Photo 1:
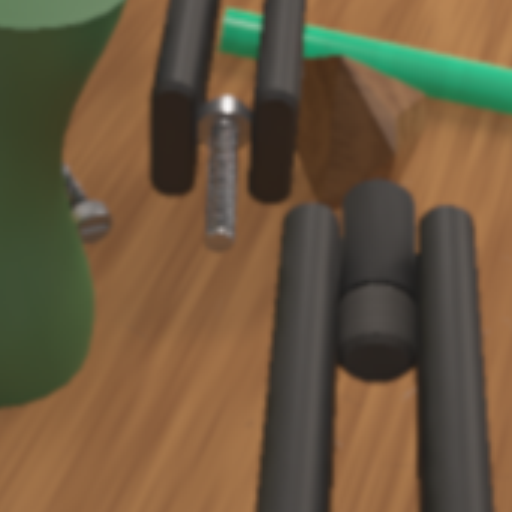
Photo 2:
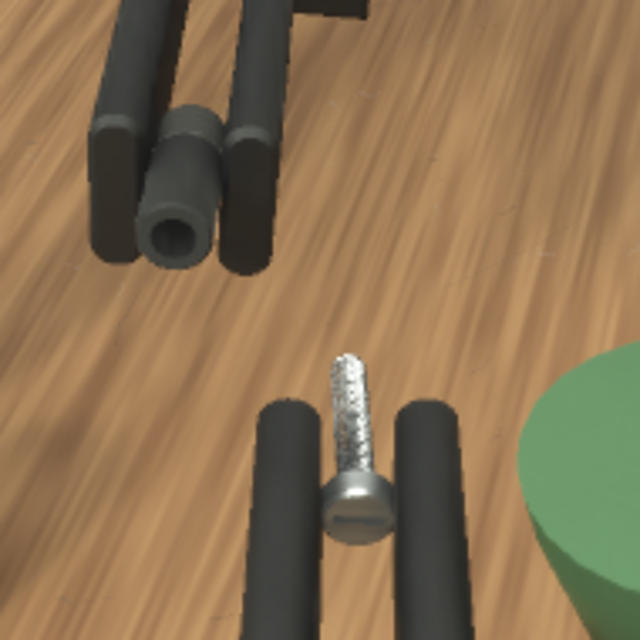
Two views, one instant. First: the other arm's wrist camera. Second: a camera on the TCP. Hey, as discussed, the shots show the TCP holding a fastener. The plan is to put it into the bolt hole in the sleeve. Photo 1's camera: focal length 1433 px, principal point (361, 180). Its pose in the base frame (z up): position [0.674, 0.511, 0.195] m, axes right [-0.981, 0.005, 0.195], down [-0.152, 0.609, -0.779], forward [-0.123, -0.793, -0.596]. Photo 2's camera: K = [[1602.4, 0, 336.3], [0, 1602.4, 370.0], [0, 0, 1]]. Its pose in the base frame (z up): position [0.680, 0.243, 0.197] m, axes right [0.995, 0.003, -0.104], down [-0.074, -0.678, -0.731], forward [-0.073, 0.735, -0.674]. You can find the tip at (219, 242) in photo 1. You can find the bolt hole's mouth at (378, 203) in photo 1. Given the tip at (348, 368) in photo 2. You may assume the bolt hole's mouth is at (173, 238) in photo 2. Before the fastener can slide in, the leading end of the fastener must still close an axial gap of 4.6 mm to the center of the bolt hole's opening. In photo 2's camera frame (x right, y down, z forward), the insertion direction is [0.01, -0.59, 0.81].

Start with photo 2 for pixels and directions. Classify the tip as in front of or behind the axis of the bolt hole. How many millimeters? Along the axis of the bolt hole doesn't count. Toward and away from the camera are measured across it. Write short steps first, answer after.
Photo 2: tip at (348, 368), bolt hole at (173, 238)
Photo 1: tip at (219, 242), bolt hole at (378, 203)
Let g be the gap along the axis, d the offset away from photo 2's camera, and s the offset to the right in photo 2
s ≈ 20.2 mm
In photo 2 it looks 10.3 mm out along the axis: 0.53 g + 0.84 d - 0.09 s = 10.3
In photo 1 it looks -5.2 mm out along the axis: 0.71 g - 0.71 d - 0.01 s = -5.2
Solving: g = 4.5 mm, d = 11.6 mm
Final answer: 11.6 mm behind

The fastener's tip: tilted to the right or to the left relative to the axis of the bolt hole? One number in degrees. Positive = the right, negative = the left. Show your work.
Tip at (348, 368)
20 mm back along its center line: (356, 489)
If it were straight, that would be at (346, 485)
The difference has a component of 11.1 px to the right
At about 9.98 px/mm, that's 11.1 / 9.98 = 1.1 mm
Its tail end leans asin(1.1 / 20) = 3° that way, so its tip points to the left
Final answer: -3

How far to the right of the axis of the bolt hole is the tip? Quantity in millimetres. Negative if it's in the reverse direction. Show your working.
Tip at (348, 368), bolt hole at (173, 238)
Gap along the axis ≈ 4.6 mm
Pushed straight in, it lands at (348, 344)
Its miss has a component of 183.9 px to the right
Scale that way ≈ 9.12 px/mm
Offset = 183.9 / 9.12 = 20.2 mm
Final answer: 20.2

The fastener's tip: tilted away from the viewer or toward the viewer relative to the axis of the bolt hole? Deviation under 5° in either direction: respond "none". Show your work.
If it were straight, the fastener would be seen about 36° from end-on
It's seen about 38° from end-on
Its tail end leans 38 - 36 = 2° away from the viewer, so its tip points toward the viewer
Final answer: none
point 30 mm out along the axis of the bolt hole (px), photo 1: (380, 43)
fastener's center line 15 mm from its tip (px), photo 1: (223, 162)
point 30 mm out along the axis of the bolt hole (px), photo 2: (142, 408)
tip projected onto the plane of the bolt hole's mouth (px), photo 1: (215, 269)

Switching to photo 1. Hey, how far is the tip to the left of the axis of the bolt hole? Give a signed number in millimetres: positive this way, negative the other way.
19.0

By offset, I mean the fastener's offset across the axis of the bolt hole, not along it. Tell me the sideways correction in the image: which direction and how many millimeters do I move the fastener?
Right, 19.0 mm
